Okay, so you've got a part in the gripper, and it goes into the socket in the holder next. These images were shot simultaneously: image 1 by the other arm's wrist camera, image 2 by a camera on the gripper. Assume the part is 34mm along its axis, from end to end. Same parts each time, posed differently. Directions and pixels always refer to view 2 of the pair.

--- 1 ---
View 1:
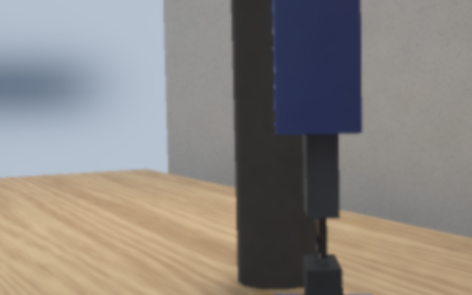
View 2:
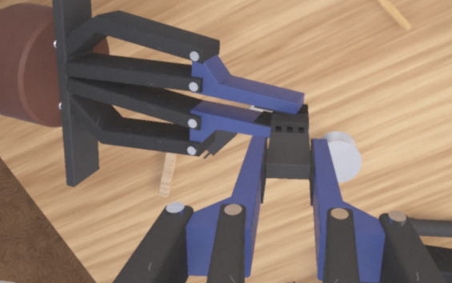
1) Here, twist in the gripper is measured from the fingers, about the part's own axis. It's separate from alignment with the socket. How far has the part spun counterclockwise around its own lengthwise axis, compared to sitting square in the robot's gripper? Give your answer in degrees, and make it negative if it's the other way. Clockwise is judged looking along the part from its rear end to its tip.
0

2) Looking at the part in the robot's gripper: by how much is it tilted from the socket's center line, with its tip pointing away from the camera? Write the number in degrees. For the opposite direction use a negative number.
0

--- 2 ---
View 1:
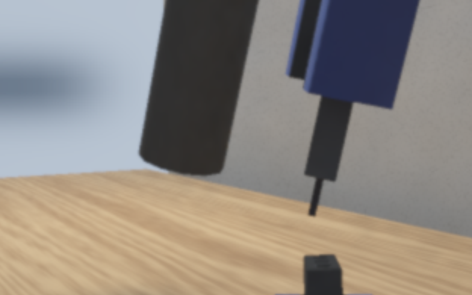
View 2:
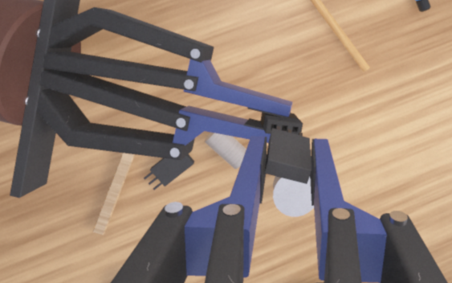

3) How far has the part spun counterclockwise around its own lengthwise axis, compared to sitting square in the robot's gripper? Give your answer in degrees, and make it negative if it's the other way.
-14

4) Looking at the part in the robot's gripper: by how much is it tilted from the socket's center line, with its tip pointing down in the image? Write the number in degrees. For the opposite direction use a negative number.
-11

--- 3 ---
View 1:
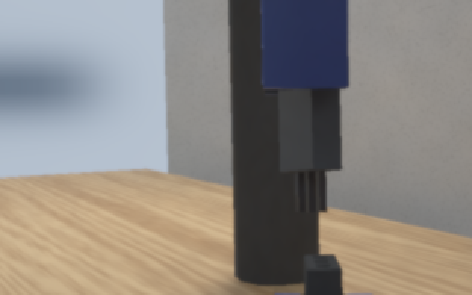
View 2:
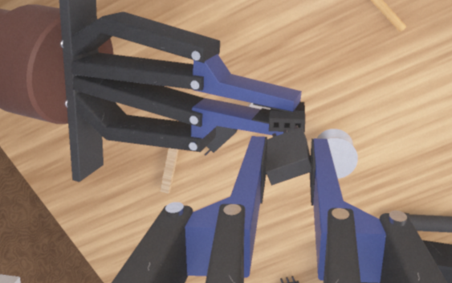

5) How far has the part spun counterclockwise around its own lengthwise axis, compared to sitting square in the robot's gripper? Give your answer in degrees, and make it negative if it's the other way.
21

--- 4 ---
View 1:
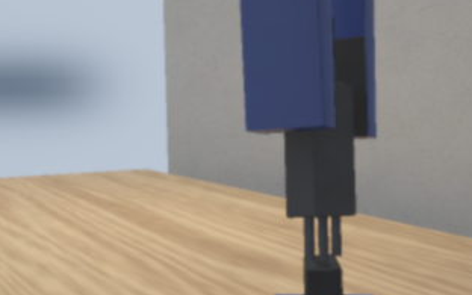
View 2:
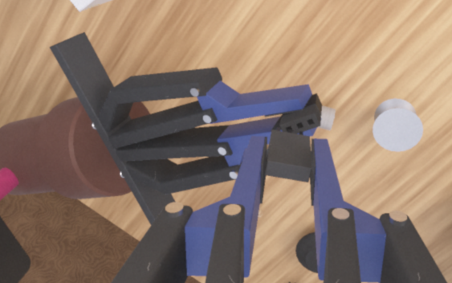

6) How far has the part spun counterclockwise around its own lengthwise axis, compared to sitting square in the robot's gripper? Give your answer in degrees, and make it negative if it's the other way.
-8

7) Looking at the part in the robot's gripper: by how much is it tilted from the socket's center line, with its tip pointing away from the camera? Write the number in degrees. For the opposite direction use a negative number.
3

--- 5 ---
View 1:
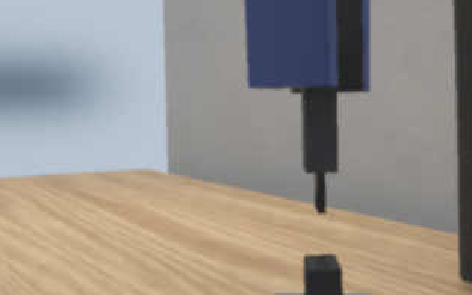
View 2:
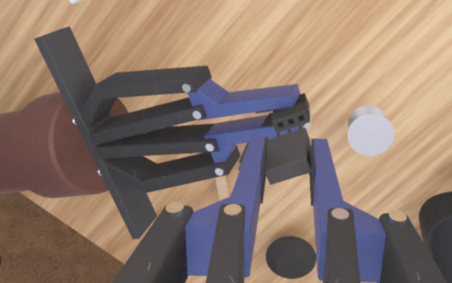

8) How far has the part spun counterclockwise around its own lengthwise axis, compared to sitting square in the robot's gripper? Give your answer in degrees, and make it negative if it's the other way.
22

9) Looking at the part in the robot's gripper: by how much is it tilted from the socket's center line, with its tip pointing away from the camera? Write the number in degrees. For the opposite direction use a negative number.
0

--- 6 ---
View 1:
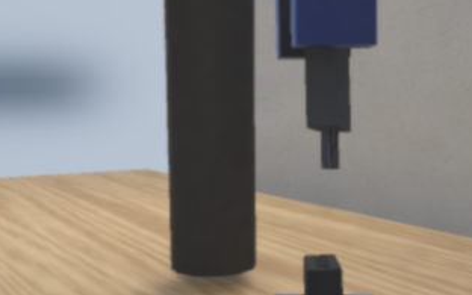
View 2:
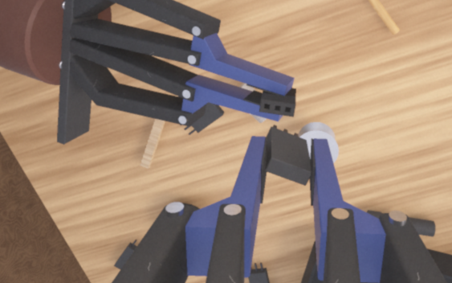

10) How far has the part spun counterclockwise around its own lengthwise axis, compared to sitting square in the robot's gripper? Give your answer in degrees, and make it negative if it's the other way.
-22

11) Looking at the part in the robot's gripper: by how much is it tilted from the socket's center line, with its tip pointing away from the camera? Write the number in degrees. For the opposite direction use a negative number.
0
